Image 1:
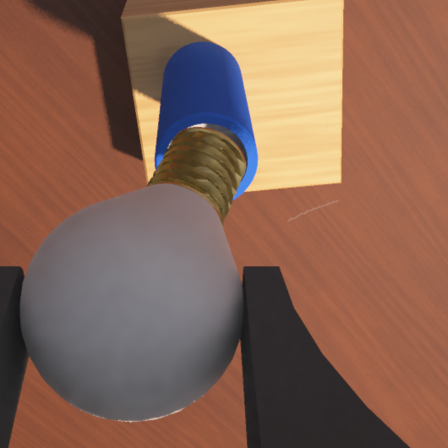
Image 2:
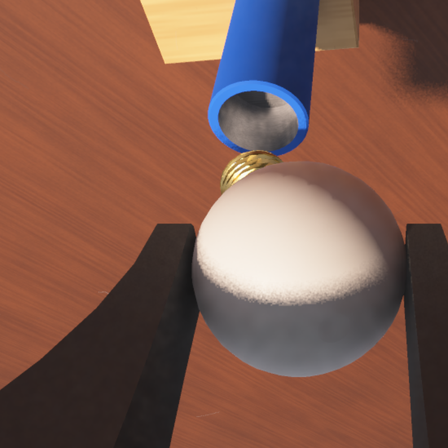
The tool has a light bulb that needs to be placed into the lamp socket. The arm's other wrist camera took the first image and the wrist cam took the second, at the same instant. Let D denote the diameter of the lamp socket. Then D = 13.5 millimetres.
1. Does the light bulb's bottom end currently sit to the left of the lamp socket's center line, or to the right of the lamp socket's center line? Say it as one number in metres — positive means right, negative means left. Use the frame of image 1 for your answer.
+0.0005
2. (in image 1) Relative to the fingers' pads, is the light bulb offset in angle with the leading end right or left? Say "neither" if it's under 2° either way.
right
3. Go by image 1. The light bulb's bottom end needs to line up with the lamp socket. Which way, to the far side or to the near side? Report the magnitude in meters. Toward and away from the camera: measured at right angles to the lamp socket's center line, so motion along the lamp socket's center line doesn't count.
far side, 0.0052 m
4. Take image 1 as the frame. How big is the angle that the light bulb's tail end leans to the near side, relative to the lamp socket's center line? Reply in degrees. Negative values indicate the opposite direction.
-20
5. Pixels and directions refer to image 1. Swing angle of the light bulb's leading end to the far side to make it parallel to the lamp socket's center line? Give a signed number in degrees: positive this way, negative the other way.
+20
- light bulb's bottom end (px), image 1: [209, 155]
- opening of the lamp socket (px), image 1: [206, 162]
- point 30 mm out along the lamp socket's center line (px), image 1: [211, 265]
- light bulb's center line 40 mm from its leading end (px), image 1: [90, 393]
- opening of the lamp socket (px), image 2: [258, 122]
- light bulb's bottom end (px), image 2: [254, 182]
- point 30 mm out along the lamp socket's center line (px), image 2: [234, 267]
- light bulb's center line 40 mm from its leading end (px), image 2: [330, 321]
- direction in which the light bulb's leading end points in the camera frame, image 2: [-0.35, -0.42, 0.84]
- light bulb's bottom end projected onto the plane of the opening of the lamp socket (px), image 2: [260, 145]
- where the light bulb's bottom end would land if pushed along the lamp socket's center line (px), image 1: [207, 132]
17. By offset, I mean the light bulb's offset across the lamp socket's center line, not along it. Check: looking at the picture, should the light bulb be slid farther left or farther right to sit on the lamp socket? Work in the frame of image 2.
Farther left
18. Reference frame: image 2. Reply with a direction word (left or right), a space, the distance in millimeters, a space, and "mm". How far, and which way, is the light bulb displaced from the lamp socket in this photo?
right 1.0 mm
